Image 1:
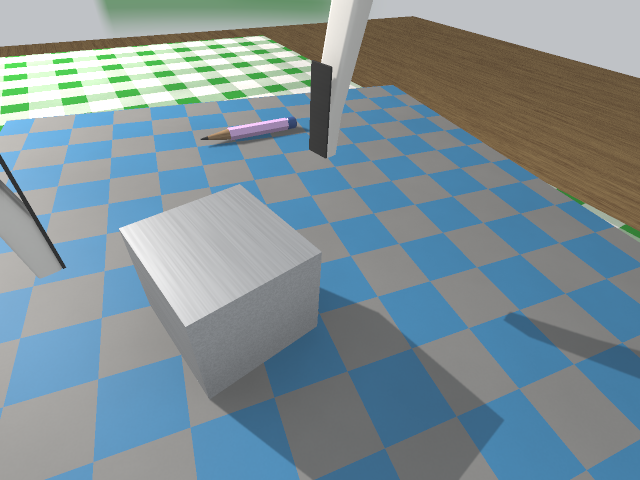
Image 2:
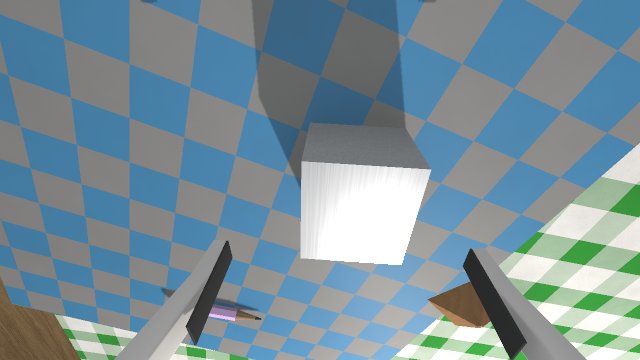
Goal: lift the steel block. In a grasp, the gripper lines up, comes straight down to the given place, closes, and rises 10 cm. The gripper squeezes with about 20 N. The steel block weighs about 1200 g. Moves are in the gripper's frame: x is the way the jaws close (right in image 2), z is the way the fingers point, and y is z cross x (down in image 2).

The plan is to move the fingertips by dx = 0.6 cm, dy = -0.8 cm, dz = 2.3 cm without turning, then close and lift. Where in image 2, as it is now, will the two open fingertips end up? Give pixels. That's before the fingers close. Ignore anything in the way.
(255, 205) and (464, 211)

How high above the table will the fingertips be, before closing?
3.9 cm

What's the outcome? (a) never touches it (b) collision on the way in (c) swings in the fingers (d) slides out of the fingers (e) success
e
